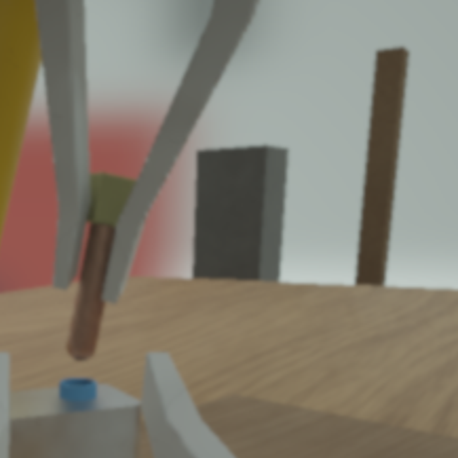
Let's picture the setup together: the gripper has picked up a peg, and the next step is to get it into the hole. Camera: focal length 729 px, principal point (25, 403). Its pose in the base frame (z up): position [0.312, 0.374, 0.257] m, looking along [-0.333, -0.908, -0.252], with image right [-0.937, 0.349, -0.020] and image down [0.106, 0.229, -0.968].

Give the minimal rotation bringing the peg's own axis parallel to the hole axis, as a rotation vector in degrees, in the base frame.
[2, 11, 0]
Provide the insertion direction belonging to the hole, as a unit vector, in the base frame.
[0.00, 0.00, -1.00]
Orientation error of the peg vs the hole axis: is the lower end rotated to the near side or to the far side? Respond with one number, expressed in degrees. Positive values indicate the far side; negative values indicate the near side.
-2.4
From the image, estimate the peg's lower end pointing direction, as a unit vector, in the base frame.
[0.19, -0.04, -0.98]
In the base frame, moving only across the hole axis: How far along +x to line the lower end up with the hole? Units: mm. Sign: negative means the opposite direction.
-1
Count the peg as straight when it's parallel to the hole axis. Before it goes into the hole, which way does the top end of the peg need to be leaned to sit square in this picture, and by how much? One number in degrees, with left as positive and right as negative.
11.1°
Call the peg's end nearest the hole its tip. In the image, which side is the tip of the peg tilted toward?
Left
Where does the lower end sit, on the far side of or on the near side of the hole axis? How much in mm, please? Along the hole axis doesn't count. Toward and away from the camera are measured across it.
Can't tell exactly from this view: somewhere between 6 mm to the near side and 8 mm to the far side. I'd look again from closer, or from another side.
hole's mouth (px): (77, 381)
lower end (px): (78, 360)
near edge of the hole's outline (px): (77, 385)
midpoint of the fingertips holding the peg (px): (89, 286)
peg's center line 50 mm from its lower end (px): (107, 212)
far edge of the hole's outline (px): (77, 378)
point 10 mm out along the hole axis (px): (77, 353)
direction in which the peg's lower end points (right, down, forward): [-0.18, 0.96, 0.22]
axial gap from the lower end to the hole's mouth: 8 mm
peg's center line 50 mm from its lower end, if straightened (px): (78, 209)
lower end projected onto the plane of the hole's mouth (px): (78, 382)
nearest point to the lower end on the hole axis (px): (77, 359)
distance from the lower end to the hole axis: 2 mm
